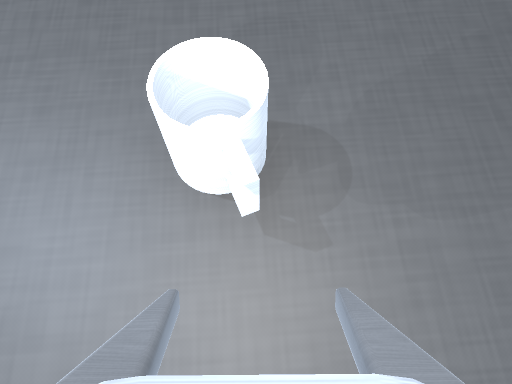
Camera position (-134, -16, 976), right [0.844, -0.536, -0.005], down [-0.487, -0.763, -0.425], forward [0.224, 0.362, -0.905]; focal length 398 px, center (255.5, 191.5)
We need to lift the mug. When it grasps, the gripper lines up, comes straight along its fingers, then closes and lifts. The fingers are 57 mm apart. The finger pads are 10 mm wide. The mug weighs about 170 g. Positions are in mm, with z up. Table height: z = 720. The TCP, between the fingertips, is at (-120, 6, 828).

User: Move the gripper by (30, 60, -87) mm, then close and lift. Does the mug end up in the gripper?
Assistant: No.

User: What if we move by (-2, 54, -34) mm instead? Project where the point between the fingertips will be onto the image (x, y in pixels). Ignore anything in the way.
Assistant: (194, 219)
